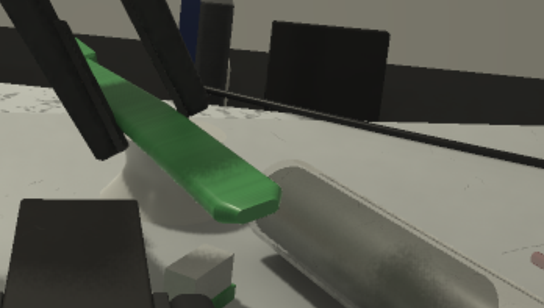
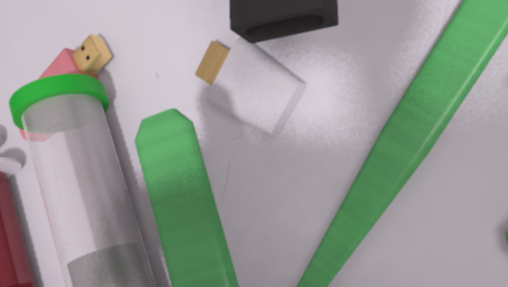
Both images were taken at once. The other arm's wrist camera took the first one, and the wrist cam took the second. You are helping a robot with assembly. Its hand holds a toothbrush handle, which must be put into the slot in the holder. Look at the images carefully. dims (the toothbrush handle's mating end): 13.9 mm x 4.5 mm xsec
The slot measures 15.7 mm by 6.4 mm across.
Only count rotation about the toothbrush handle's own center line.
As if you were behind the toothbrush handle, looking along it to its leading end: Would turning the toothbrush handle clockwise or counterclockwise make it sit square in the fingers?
clockwise
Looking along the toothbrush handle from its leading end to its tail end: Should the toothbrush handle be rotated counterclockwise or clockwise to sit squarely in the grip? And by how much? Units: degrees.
counterclockwise, 17°
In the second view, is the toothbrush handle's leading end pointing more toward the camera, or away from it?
away
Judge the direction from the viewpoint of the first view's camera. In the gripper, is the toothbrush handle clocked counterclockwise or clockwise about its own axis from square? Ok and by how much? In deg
clockwise, 17°
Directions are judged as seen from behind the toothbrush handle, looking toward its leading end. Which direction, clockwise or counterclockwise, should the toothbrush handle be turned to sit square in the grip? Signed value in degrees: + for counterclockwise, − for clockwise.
-17
